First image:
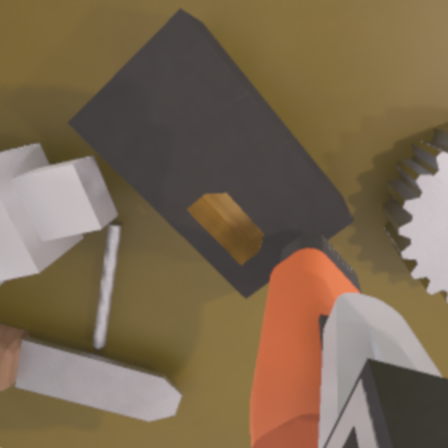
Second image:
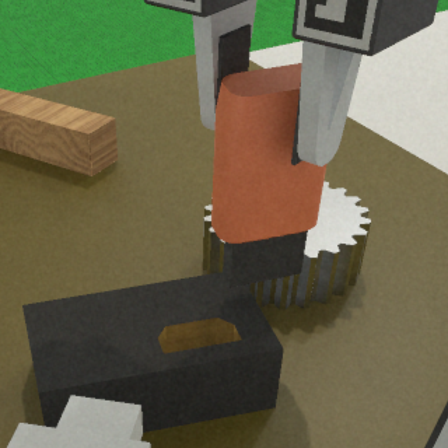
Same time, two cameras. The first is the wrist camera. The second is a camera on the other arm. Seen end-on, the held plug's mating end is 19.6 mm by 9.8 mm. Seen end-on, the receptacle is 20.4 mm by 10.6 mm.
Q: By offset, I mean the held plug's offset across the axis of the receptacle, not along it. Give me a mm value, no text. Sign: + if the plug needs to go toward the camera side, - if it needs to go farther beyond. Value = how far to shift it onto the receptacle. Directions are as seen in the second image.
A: 19.6

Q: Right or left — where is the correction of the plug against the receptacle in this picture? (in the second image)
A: Left

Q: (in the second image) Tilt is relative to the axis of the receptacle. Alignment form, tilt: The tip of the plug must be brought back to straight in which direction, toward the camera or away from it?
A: The tip must be brought back 3° toward the camera.

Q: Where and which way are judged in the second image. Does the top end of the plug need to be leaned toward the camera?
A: No
